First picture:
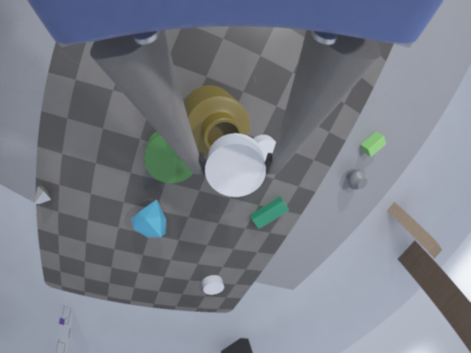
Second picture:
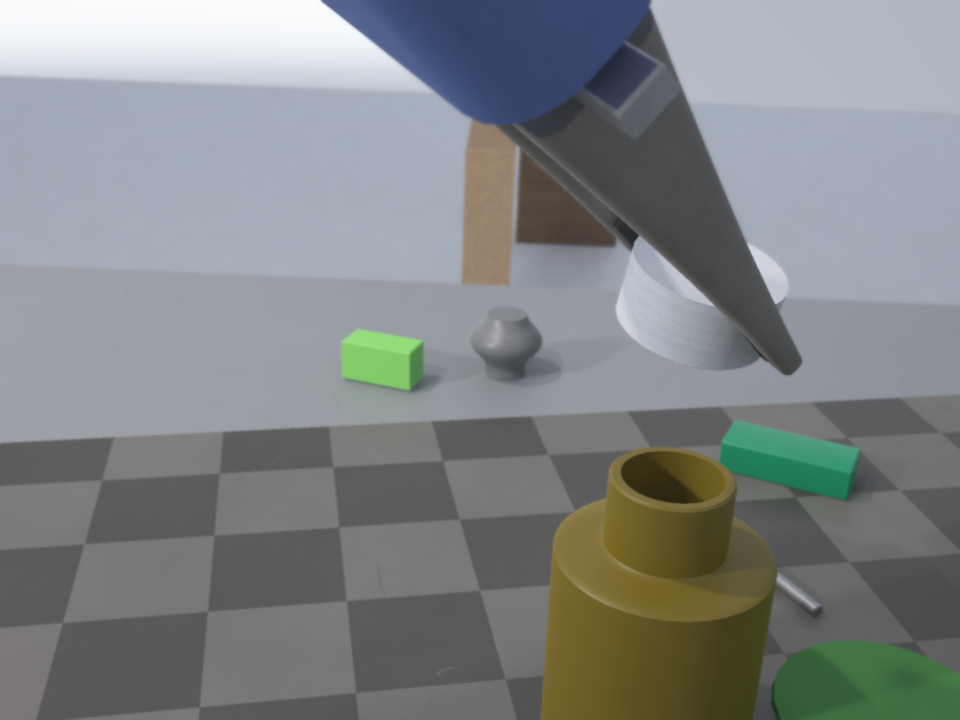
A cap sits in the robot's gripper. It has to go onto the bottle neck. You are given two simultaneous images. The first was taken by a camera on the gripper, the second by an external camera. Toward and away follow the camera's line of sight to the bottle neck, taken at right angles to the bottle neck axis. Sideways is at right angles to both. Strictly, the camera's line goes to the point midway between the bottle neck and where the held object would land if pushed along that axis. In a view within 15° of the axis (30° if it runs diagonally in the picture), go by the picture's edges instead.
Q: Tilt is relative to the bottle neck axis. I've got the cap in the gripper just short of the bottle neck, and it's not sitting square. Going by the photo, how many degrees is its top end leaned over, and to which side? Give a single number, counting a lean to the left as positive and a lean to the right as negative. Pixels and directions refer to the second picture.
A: -10.3°

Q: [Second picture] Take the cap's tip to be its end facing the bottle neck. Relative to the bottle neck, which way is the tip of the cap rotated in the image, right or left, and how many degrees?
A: Left, 10.3 degrees

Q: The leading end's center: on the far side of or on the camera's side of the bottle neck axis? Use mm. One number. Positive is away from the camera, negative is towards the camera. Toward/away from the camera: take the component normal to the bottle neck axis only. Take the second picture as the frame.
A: -1.2

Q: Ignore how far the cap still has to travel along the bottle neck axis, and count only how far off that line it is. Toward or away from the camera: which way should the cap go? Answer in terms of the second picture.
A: Away from the camera

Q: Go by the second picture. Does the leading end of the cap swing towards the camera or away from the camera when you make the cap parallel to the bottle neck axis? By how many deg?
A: Towards, 9.4°

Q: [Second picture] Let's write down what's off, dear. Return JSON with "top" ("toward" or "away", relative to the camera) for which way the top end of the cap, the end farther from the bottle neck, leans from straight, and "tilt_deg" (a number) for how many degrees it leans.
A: {"top": "toward", "tilt_deg": 9.4}
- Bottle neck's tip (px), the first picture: [223, 137]
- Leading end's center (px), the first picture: [235, 159]
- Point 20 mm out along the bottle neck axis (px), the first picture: [229, 148]
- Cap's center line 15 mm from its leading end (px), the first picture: [235, 171]
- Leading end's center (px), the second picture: [690, 325]
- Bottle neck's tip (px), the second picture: [672, 476]
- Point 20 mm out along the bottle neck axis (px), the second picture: [681, 401]
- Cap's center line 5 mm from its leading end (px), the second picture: [696, 306]
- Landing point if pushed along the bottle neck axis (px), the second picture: [672, 478]
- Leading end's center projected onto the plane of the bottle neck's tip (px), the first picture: [222, 136]

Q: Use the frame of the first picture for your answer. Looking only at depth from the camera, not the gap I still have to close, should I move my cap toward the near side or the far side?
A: Toward the far side.

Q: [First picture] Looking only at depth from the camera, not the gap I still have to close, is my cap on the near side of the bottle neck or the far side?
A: It's on the near side.
